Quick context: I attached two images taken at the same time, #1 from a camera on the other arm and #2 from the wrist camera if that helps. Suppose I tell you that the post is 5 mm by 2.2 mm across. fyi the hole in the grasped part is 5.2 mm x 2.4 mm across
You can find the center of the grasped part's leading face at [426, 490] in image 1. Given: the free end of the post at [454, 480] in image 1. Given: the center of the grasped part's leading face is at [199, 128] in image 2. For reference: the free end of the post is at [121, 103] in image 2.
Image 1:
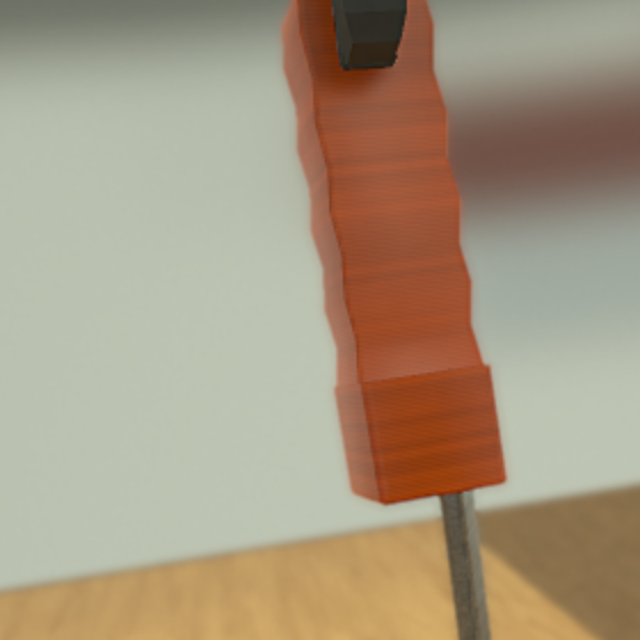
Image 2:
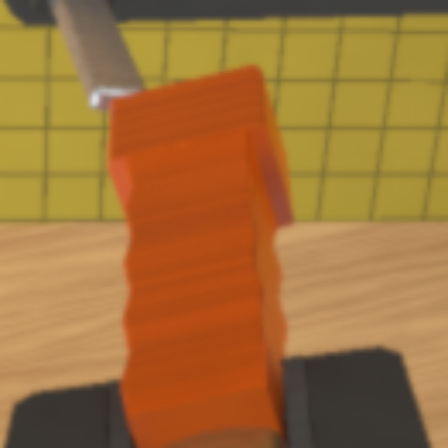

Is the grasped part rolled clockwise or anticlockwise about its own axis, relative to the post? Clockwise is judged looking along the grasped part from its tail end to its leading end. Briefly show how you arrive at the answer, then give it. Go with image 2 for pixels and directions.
Across its leading end, its midline runs from [125, 145] to [274, 110]
Matched to the post, that would run from [124, 112] to [273, 144]
So it's rolled about 30° anticlockwise
=> Anticlockwise
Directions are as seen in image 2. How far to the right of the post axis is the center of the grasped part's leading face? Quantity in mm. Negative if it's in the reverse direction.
5.1
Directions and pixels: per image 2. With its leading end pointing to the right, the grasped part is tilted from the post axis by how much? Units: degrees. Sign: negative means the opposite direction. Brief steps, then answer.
Leading end at [199, 128]
30 mm back along its center line: [209, 369]
If it were straight, that would be at [308, 351]
The difference has a component of 96.8 px to the left
At about 14.2 px/mm, that's 96.8 / 14.2 = 6.8 mm
Its tail end leans asin(6.8 / 30) = 13° that way, so its leading end points to the right
=> 13
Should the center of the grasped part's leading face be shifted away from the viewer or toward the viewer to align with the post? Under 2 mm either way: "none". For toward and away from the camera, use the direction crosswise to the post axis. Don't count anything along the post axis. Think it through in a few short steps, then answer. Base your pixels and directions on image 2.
Image 2: leading end at [199, 128], post at [121, 103]
Image 1: leading end at [426, 490], post at [454, 480]
Let g be the gap along the axis, d the offset away from image 2's camera, and s the offset to the right in image 2
s ≈ 5.1 mm
In image 2 it looks 4.5 mm out along the axis: 0.56 g + 0.83 d - 0.03 s = 4.5
In image 1 it looks -0.5 mm out along the axis: 0.94 g - 0.11 d - 0.31 s = -0.5
Solving: g = 1.7 mm, d = 4.5 mm
=> Toward
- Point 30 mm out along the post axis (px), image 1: [408, 118]
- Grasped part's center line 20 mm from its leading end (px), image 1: [386, 242]
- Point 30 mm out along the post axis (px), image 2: [215, 324]
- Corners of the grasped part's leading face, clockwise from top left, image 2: [107, 97], [259, 60], [288, 158], [141, 192]
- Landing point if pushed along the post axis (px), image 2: [194, 117]
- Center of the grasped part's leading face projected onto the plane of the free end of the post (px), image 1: [428, 509]
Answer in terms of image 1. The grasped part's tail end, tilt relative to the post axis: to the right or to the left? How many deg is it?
Left, 1 degree
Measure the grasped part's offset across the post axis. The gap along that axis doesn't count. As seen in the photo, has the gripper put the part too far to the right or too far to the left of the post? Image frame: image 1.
It has put it too far to the left.
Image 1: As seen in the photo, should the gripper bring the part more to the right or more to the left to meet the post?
It should bring it more to the right.
